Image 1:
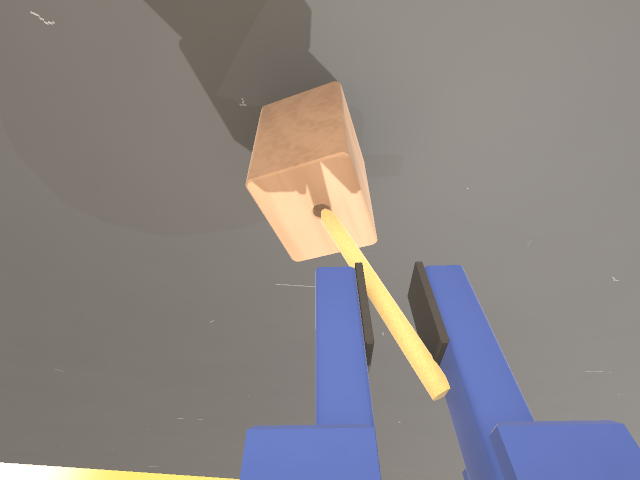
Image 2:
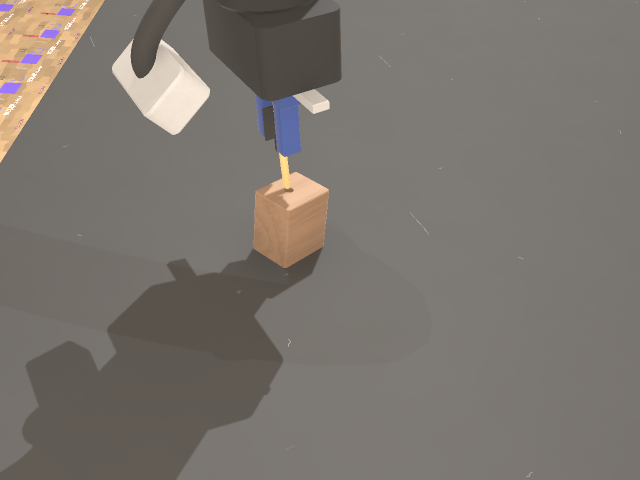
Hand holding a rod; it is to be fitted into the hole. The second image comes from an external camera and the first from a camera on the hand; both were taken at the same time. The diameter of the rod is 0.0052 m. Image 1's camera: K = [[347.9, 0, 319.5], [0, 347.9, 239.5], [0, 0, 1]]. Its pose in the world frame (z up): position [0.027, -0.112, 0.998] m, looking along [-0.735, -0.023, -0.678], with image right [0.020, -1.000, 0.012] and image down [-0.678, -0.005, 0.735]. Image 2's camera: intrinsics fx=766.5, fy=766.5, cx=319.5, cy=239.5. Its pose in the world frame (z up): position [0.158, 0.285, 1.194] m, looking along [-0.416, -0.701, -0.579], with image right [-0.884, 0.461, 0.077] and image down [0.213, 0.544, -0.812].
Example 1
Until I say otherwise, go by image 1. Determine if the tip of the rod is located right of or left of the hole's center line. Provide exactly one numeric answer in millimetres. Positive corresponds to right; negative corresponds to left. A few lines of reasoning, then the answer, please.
Tip at (324, 211), hole at (321, 211)
Gap along the axis ≈ 0.6 mm
Pushed straight in, it lands at (324, 210)
Its miss has a component of 3.0 px right
Scale that way ≈ 3.02 px/mm
Offset = 3.0 / 3.02 = 1.0 mm
=> 1.0

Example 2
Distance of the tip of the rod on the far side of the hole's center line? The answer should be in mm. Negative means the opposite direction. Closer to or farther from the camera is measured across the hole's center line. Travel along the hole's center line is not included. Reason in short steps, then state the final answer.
Image 1: tip at (324, 211), hole at (321, 211)
Image 2: tip at (287, 188), hole at (288, 189)
Let g be the gap along the axis, d the offset away from image 1's camera, and s the offset to the right in image 1
s ≈ 1.0 mm
In image 1 it looks -0.1 mm out along the axis: 0.68 g + 0.74 d = -0.1
In image 2 it looks -1.1 mm across the axis (right is positive): 0.86 d - 0.5 s = -1.1
Solving: g = 0.6 mm, d = -0.7 mm
=> -0.7

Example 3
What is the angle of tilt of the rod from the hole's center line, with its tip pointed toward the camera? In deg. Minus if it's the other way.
1

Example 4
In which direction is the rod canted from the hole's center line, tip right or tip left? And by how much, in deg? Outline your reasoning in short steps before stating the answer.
Tip at (324, 211)
50 mm back along its center line: (409, 341)
If it were straight, that would be at (328, 357)
The difference has a component of 82.1 px right
At about 4.24 px/mm, that's 82.1 / 4.24 = 19.4 mm
Its back end leans asin(19.4 / 50) = 23° that way, so its tip points left
=> Left, 23 degrees

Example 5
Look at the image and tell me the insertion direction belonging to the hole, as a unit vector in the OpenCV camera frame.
[-0.01, -0.73, 0.68]

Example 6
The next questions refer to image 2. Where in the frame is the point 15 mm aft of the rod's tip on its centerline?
(284, 167)

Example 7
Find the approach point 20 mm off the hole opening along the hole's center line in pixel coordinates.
(290, 164)

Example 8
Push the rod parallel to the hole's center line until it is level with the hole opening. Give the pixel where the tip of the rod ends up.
(287, 189)
